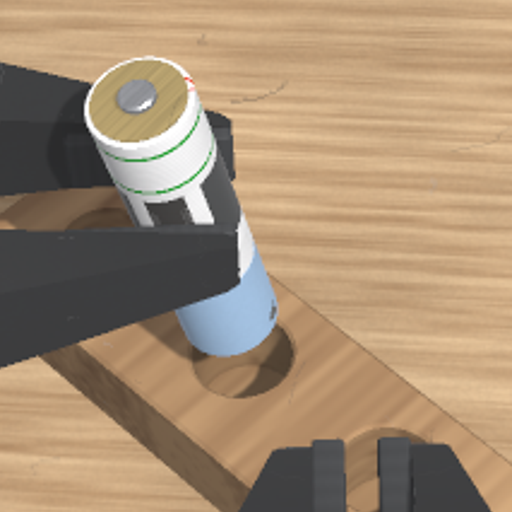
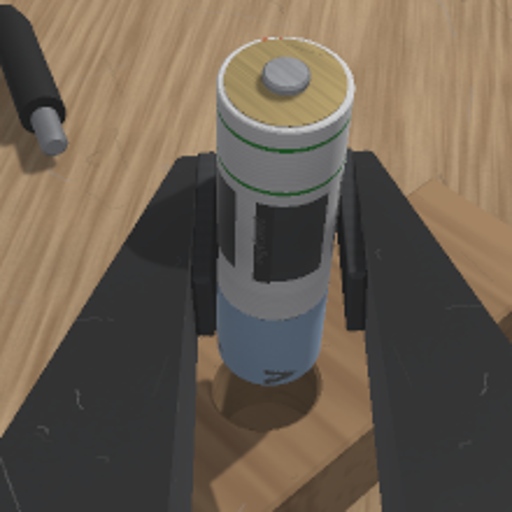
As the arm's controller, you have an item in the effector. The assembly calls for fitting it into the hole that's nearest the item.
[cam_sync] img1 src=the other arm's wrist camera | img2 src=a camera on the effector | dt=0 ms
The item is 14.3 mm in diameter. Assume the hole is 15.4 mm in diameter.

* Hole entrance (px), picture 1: (241, 352)
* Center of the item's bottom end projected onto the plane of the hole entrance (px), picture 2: (270, 388)
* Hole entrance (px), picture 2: (265, 383)
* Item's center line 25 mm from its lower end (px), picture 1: (188, 216)
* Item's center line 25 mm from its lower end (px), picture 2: (276, 229)

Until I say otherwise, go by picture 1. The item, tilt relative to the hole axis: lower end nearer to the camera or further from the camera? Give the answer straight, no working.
Further

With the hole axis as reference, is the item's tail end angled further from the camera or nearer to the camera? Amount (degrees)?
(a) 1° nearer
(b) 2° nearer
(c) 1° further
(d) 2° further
b
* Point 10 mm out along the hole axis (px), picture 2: (263, 338)

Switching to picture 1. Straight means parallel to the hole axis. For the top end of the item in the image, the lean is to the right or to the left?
left

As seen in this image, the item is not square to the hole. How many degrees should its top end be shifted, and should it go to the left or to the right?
9 degrees, to the right
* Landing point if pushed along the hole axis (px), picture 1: (236, 356)
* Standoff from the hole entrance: 10.4 mm
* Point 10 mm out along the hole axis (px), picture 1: (236, 313)

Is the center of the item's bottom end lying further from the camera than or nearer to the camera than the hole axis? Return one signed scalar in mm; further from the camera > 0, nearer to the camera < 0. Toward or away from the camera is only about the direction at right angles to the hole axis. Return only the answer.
-0.6

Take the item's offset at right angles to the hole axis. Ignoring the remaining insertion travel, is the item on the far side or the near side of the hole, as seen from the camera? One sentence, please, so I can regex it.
It is on the near side.
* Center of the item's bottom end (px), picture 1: (230, 315)

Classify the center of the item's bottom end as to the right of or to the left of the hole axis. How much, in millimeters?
0.8 mm left
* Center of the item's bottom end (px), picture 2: (269, 340)
